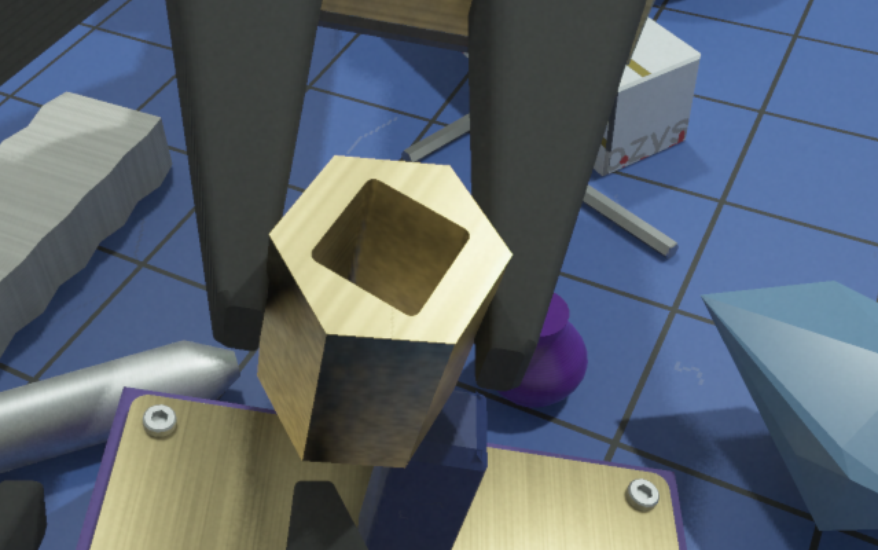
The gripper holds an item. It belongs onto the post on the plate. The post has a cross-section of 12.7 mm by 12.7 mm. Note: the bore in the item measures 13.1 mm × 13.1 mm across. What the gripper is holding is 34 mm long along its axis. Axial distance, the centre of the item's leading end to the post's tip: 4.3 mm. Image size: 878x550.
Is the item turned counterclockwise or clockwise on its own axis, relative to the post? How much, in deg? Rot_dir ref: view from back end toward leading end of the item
Clockwise, 25.5°

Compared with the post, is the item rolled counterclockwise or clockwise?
Clockwise

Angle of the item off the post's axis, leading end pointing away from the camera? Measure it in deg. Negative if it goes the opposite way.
11.6

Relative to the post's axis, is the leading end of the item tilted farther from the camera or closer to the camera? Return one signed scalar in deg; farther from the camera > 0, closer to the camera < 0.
11.6

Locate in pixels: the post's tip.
[444, 416]

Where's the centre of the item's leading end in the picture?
[355, 383]

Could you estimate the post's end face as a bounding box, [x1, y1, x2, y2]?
[405, 380, 483, 455]

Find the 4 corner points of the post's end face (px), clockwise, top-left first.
[408, 380], [482, 391], [483, 455], [405, 443]

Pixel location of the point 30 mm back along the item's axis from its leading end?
[387, 262]

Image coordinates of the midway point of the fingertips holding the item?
[372, 349]

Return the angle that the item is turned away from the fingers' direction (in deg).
101.5°

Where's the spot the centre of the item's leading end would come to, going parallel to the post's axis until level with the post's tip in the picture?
[350, 403]
